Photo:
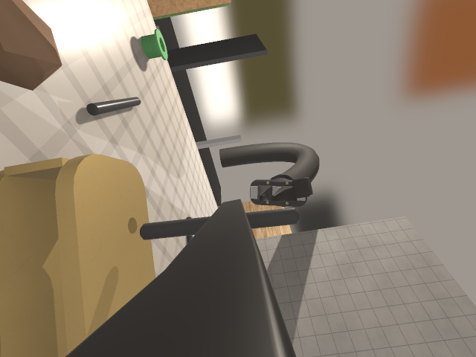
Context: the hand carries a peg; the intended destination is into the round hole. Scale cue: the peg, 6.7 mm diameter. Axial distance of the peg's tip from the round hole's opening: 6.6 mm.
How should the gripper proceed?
Tilt the peg's rear end 3° up in the image, pivoting on its tip. Shift the peg 3 mm up in the image and 5 mm farther from the camera. Then guide it straight in.
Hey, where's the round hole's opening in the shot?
(132, 225)
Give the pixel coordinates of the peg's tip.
(142, 231)
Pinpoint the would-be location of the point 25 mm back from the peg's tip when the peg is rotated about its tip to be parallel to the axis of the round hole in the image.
(202, 222)
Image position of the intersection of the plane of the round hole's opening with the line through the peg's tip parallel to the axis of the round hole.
(126, 234)
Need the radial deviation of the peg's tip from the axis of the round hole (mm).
6
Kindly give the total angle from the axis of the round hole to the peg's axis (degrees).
3
